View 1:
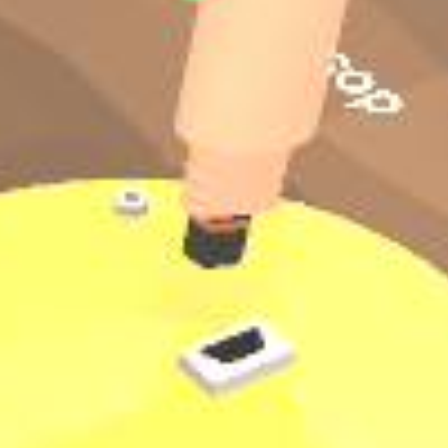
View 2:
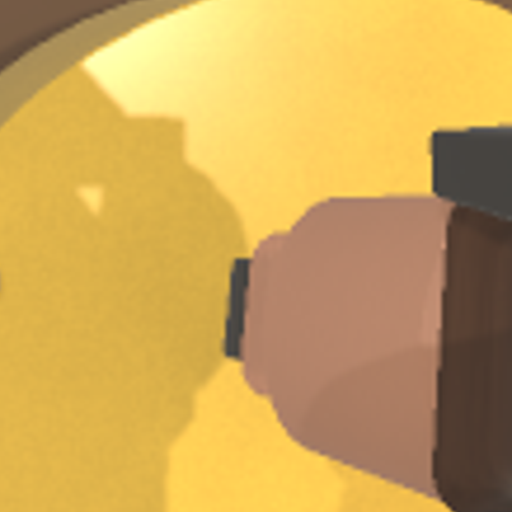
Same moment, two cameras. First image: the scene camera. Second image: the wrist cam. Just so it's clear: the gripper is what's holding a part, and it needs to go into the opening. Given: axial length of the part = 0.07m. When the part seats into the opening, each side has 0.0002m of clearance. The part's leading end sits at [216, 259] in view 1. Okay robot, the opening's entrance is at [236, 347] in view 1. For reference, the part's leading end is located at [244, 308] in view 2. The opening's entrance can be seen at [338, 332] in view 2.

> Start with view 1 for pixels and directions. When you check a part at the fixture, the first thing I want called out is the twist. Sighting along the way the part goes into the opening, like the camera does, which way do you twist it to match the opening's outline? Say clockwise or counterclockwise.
counterclockwise
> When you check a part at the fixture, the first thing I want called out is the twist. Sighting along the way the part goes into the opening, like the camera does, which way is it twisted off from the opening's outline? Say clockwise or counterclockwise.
clockwise
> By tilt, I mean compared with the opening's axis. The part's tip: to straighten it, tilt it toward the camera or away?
Away, by 2.1°.
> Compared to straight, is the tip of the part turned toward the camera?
Yes
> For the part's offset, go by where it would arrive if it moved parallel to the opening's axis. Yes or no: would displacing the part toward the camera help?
Yes
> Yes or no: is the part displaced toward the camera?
No
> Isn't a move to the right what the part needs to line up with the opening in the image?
Yes
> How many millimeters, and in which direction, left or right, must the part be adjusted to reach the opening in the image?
4 mm, right
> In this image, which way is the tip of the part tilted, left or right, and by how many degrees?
Left, 7.7 degrees
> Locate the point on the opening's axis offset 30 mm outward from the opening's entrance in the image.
[247, 179]
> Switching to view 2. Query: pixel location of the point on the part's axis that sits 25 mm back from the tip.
[337, 323]
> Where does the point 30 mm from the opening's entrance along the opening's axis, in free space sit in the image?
[453, 400]
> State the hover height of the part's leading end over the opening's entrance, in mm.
6
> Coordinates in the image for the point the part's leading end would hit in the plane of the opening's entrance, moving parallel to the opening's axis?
[229, 297]
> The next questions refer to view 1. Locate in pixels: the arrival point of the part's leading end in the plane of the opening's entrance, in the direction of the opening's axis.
[214, 291]
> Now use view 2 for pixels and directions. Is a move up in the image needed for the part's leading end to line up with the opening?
no
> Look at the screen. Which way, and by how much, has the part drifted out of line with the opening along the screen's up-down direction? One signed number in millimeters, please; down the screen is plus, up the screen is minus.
-5 mm
